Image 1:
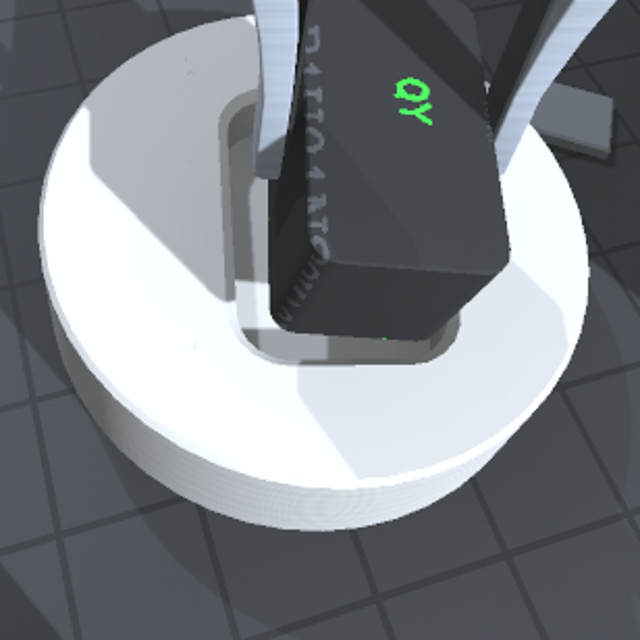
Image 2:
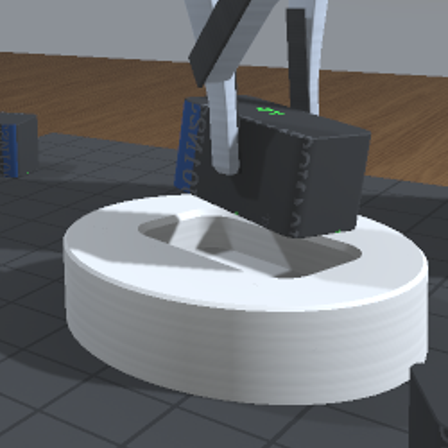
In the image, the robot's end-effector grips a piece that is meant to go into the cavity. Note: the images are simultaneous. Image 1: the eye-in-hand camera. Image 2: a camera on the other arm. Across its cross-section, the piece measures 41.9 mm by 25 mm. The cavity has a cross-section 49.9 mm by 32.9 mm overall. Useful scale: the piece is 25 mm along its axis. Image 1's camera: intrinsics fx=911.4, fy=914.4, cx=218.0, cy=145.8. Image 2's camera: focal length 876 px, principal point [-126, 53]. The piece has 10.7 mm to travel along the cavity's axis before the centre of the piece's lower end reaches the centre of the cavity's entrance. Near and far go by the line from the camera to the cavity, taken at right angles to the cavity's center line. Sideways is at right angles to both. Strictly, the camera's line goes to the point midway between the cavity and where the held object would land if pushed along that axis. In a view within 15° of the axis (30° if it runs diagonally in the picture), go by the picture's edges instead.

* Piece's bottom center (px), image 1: [348, 204]
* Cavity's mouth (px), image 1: [331, 212]
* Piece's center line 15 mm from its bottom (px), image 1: [376, 156]
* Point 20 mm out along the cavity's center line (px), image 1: [353, 139]
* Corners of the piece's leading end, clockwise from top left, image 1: [266, 82], [414, 97], [441, 343], [268, 332]
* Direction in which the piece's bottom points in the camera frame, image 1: [-0.14, 0.50, 0.85]
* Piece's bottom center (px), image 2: [259, 205]
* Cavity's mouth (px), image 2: [242, 239]
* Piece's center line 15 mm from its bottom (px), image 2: [267, 151]
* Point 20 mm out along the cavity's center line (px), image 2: [241, 168]
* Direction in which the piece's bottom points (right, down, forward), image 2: [-0.06, 0.98, 0.18]
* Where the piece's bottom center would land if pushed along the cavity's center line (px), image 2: [259, 244]
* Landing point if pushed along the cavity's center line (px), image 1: [336, 240]
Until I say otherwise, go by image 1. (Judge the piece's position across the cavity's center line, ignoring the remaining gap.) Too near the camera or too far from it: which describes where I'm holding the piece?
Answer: Too near the camera.
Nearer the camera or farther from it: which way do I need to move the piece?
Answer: Farther from it.
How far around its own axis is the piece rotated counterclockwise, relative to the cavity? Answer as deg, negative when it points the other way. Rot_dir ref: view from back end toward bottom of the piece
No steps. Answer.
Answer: -2.6
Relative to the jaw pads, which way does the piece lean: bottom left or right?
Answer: Left
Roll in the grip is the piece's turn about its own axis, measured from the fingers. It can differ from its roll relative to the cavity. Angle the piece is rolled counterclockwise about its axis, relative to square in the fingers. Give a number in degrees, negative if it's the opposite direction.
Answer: -3.0
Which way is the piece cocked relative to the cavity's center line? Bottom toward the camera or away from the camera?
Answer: Away
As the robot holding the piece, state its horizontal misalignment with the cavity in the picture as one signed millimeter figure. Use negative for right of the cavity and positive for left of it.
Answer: -2.1 mm
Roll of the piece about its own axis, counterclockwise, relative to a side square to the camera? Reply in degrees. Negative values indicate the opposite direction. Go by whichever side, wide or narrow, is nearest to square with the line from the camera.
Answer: 29.7
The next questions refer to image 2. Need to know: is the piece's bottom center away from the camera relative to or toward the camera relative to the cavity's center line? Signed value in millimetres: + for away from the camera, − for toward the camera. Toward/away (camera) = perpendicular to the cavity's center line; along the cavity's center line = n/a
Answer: -3.4
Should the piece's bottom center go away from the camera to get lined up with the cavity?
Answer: Yes
